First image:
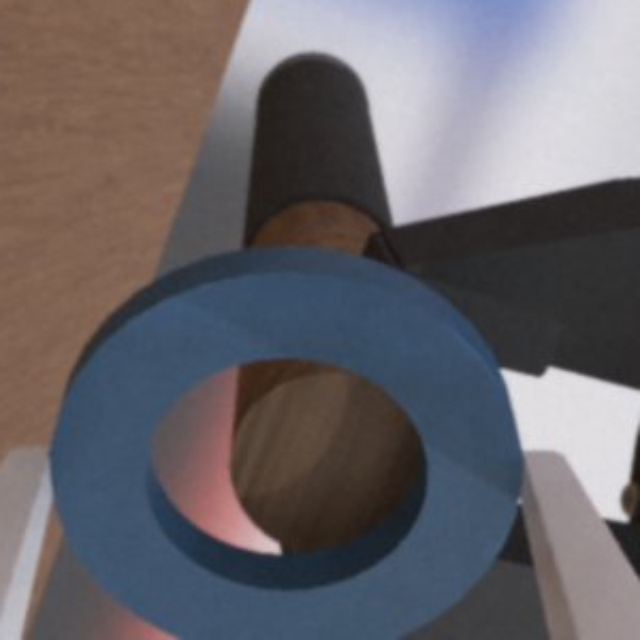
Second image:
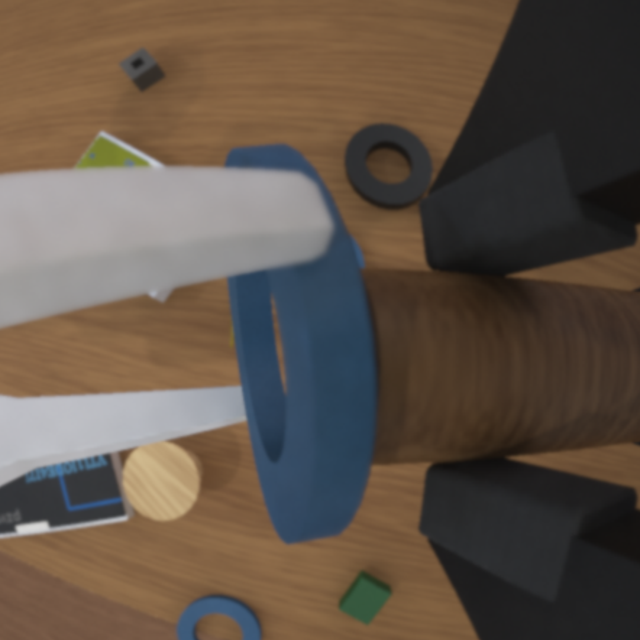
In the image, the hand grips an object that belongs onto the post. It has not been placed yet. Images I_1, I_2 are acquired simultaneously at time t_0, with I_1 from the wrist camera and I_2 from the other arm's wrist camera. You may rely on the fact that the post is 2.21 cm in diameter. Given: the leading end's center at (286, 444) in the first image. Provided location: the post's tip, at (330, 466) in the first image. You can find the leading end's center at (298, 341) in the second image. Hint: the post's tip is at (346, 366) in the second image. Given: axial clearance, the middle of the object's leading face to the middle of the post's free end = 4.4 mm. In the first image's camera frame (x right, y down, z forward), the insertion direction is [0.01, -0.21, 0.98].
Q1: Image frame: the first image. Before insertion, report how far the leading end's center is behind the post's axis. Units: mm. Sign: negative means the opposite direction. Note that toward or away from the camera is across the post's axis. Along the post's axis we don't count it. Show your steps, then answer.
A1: The first image: leading end at (286, 444), post at (330, 466)
The second image: leading end at (298, 341), post at (346, 366)
Let g be the gap along the axis, d the offset away from the first image's camera, and s the offset to the right in the first image
s ≈ -4.7 mm
In the first image it looks -2.3 mm out along the axis: 0.51 g + 0.86 d + 0.03 s = -2.3
In the second image it looks 6.0 mm out along the axis: 0.96 g - 0.1 d - 0.27 s = 6.0
Solving: g = 4.4 mm, d = -5.1 mm
=> -5.1
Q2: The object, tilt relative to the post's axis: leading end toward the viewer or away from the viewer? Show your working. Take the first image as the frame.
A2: If it were straight, the object would be seen about 30° from end-on
It's seen about 38° from end-on
Its tail end leans 38 - 30 = 8° away from the viewer, so its leading end points toward the viewer
=> Toward
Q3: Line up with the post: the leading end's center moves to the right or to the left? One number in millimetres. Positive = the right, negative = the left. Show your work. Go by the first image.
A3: Leading end at (286, 444), post at (330, 466)
Gap along the axis ≈ 4.4 mm
Pushed straight on, it lands at (286, 423)
Its miss has a component of 42.9 px to the left
Scale that way ≈ 9.18 px/mm
Offset = 42.9 / 9.18 = 4.7 mm
=> 4.7
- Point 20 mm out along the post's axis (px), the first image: (336, 579)
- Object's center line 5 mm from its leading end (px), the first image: (286, 476)
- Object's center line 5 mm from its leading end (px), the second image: (260, 346)
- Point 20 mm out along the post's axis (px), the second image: (170, 366)
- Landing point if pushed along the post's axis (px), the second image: (331, 341)
